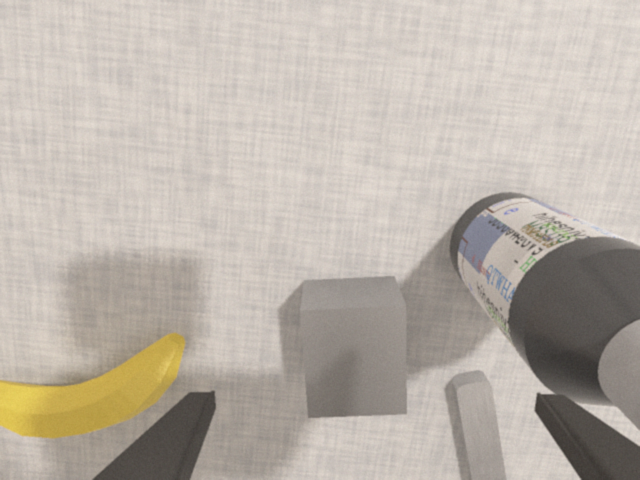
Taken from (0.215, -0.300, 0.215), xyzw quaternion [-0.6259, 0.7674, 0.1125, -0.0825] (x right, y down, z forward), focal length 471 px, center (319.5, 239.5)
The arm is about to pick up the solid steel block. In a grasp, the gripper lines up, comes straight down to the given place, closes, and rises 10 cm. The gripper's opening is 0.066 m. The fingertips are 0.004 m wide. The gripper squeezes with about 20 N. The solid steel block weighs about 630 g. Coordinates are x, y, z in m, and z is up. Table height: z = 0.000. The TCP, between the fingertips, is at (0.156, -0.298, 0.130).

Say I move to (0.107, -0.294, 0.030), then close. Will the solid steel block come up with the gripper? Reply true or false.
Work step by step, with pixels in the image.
Open fingertips: (286, 359) and (437, 360)
Their height above the table: 0.030 m
Way in: clear.
The fingers overlap it by 0.005 m from their tips.
Width at the pads: 0.044 m
Once gripped, the pads press on it head-on.
Weight: about 630 g
Center of mass: (353, 344), 0.001 m horizontally from the middle of where it's gripped
The pads can hold that.
Answer: true

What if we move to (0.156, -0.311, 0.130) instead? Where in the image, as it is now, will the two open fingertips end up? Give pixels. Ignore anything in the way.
(274, 388) and (597, 391)
